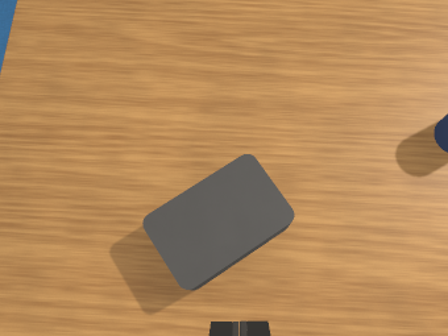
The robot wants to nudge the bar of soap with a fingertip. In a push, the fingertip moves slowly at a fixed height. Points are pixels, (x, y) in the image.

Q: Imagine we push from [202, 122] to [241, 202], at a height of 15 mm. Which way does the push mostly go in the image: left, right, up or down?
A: down

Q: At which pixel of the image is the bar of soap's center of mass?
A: [219, 222]

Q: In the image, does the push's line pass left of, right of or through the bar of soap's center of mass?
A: Right of it

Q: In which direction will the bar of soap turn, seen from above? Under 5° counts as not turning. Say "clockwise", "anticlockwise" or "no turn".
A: clockwise
